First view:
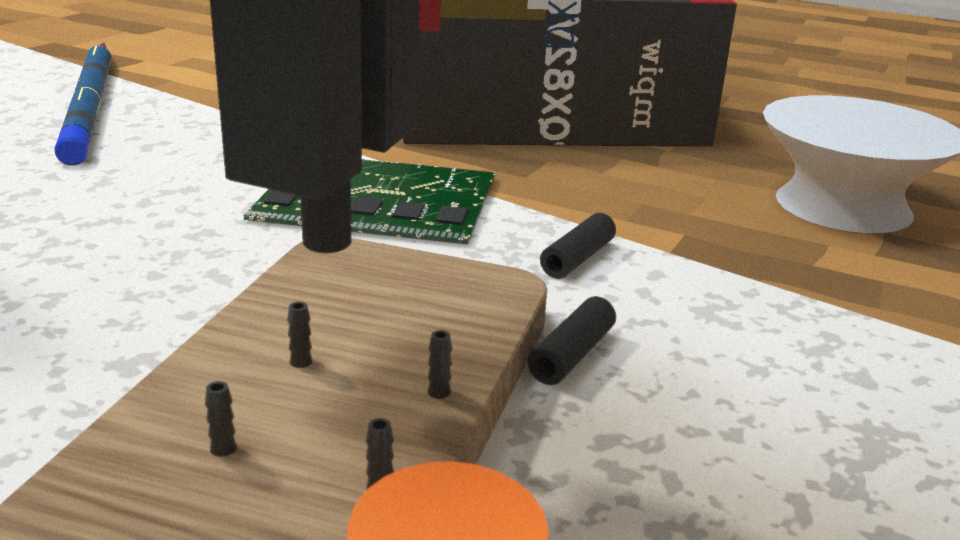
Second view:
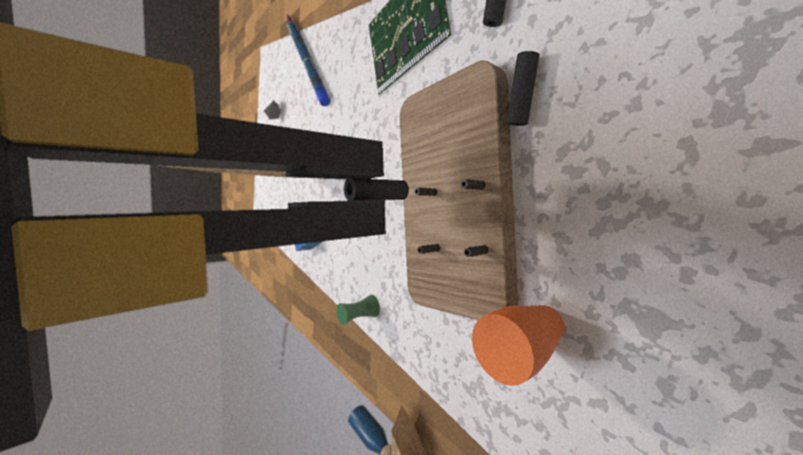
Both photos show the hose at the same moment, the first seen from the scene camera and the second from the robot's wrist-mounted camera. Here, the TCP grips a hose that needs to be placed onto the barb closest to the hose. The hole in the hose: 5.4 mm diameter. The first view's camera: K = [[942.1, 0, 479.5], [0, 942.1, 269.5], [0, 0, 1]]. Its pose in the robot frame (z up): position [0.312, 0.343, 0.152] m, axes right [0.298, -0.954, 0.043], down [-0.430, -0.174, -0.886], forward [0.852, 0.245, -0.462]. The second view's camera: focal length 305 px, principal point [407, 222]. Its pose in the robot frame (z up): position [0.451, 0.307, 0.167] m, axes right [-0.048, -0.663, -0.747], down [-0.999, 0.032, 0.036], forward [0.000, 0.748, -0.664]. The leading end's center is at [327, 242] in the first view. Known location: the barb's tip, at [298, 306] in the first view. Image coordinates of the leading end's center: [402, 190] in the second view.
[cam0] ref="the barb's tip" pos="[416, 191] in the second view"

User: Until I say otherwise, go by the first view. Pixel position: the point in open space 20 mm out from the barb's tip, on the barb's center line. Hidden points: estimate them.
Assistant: [293, 220]
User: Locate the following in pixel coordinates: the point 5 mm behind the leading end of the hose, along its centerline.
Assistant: [326, 220]
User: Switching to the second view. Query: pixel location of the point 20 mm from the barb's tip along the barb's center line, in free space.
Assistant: [387, 190]
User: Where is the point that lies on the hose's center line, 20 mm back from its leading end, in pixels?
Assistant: [369, 189]
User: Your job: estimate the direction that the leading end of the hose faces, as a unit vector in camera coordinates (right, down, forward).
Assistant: [0.73, -0.06, 0.68]
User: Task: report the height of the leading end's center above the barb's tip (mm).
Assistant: 17
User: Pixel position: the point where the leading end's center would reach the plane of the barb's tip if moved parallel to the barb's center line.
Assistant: [426, 191]
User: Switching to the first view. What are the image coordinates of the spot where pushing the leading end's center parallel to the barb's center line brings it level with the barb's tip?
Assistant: [329, 314]
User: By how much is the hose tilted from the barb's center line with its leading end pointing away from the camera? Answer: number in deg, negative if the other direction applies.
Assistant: +2
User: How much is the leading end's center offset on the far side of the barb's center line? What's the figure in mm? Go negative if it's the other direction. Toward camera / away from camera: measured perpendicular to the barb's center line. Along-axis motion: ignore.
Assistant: -4
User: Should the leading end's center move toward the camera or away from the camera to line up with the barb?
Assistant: Away
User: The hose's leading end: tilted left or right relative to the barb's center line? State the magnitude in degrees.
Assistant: 0°
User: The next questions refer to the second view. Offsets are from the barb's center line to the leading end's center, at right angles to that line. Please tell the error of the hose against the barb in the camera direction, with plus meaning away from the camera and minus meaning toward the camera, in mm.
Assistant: -8 mm
